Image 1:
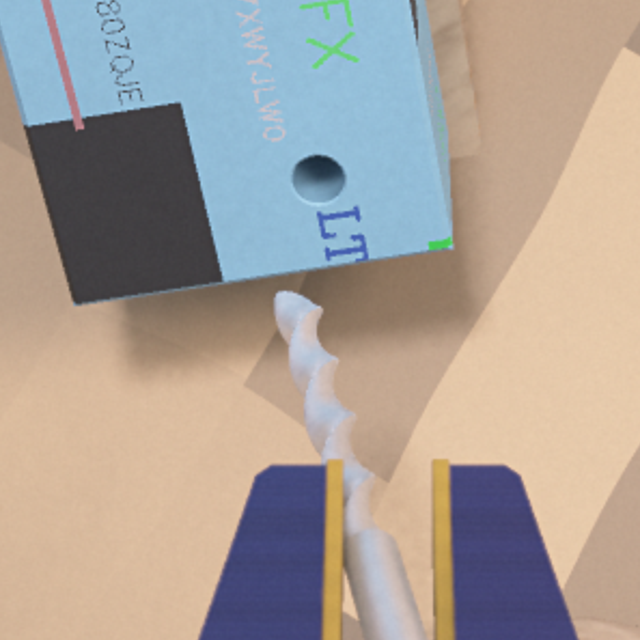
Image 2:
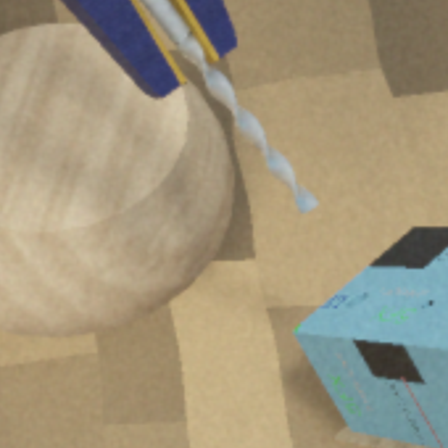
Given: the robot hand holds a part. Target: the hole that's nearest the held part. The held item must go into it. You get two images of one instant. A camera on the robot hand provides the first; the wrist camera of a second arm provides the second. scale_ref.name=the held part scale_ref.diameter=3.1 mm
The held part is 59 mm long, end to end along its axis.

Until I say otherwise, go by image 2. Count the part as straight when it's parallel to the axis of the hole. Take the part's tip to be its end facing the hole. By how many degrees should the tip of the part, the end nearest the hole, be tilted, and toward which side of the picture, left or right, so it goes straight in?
6.3° to the left
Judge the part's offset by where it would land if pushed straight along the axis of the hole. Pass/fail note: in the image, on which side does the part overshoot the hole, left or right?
Right
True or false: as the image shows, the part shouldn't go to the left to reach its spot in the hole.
False
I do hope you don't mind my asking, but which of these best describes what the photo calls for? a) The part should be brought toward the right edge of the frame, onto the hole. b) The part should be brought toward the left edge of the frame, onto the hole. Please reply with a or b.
b
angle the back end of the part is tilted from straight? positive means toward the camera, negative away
+8.0°
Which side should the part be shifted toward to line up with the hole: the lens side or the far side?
the lens side
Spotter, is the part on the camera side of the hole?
No
